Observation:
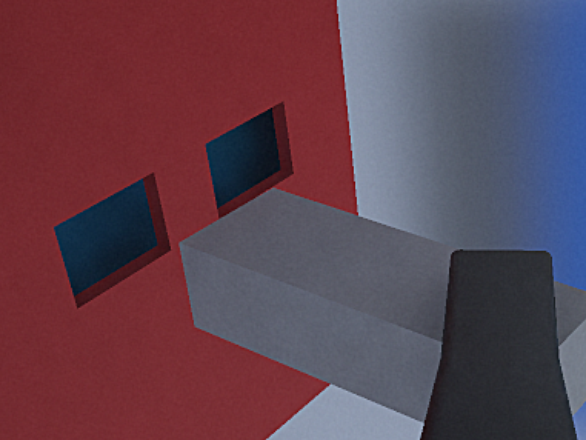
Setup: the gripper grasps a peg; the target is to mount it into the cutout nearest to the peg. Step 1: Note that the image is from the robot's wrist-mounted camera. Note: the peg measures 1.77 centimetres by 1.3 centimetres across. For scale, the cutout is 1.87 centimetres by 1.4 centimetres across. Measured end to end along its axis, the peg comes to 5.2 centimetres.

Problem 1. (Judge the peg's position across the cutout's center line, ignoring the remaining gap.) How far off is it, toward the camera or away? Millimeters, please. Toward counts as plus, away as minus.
+4.0 mm

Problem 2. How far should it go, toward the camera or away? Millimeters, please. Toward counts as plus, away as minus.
-4.0 mm

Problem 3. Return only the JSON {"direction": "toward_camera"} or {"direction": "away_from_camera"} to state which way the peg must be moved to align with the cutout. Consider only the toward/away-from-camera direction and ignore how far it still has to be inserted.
{"direction": "away_from_camera"}

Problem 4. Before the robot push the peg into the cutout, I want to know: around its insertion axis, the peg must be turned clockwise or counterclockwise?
Counterclockwise

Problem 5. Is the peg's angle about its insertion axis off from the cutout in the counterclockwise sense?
No.

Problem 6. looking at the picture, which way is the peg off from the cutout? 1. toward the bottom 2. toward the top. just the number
2

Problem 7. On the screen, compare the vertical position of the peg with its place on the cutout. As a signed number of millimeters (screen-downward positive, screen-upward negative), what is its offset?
-3.8 mm

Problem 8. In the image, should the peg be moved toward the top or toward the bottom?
Bottom
